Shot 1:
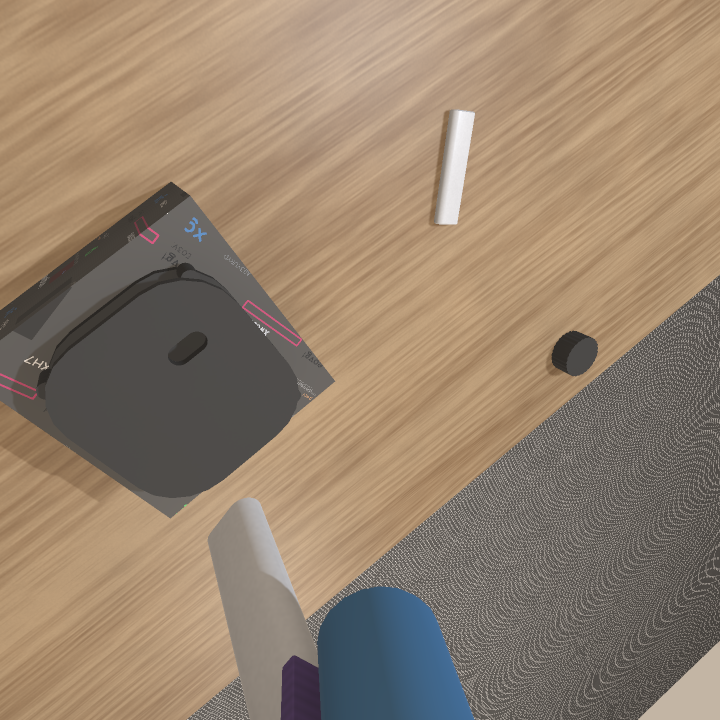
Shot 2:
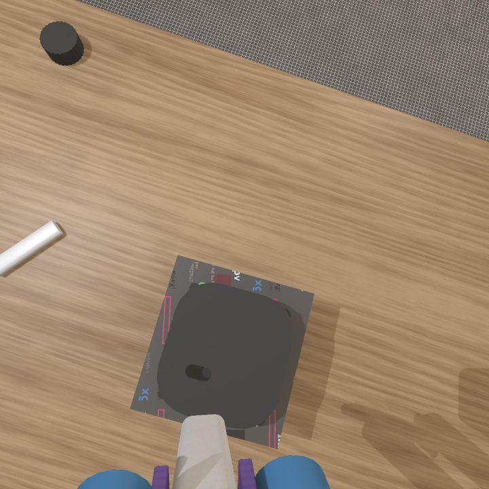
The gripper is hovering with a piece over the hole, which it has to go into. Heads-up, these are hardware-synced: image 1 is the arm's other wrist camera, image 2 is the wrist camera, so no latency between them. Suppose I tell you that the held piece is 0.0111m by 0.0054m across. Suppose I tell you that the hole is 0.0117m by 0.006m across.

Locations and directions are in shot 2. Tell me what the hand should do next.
Swing the piece's rear end 3° to the left, pivoting on its leading end. Roll it 17° clockwise, as seen from its rear end. Move the piece 5.3 mm to the left and 0.5 mm toward the bottom of the picture. Then push it straight in.
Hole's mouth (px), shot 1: (187, 348)
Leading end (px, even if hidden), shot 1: (233, 521)
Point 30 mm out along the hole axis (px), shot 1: (209, 398)
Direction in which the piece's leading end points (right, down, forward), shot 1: [-0.41, -0.44, 0.80]
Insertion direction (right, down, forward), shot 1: [-0.43, -0.40, 0.81]
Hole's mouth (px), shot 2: (198, 372)
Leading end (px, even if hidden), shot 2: (203, 425)
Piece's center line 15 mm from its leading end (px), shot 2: (203, 450)
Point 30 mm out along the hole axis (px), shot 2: (193, 391)
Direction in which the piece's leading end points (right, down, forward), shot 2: [-0.11, 0.16, 0.98]
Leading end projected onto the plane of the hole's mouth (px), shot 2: (209, 371)
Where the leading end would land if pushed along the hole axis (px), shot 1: (178, 364)
